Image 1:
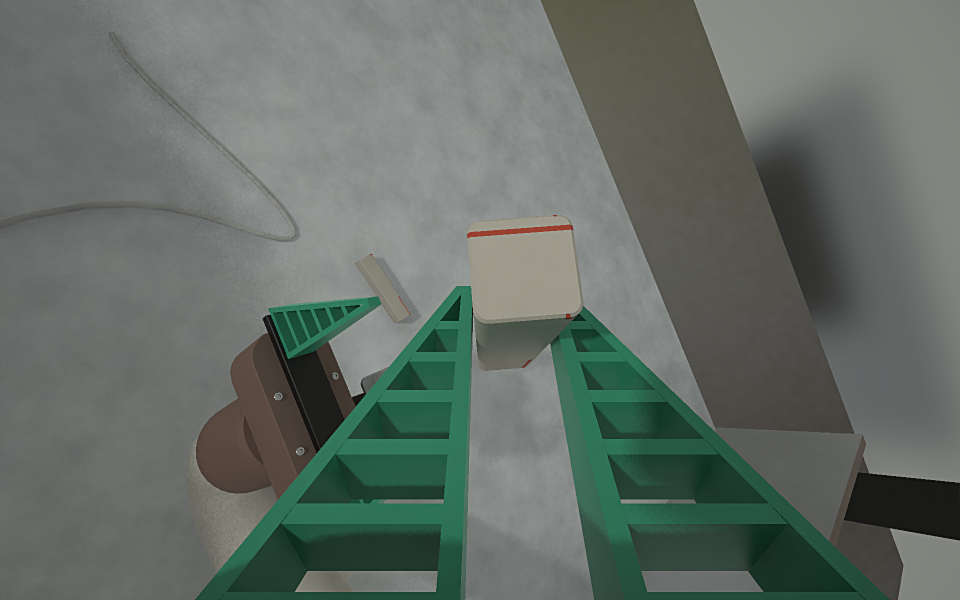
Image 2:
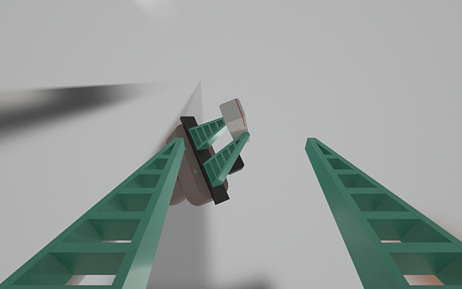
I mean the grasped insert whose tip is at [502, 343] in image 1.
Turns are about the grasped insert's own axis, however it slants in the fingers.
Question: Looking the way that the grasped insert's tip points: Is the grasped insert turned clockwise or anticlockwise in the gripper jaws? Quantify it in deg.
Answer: Anticlockwise, 5°
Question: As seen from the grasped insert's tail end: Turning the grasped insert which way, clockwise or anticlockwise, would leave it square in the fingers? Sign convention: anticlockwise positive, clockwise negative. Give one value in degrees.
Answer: -5
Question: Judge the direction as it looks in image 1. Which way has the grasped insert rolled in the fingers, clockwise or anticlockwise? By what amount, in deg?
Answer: Anticlockwise, 5°
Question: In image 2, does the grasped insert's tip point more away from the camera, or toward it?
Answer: Toward
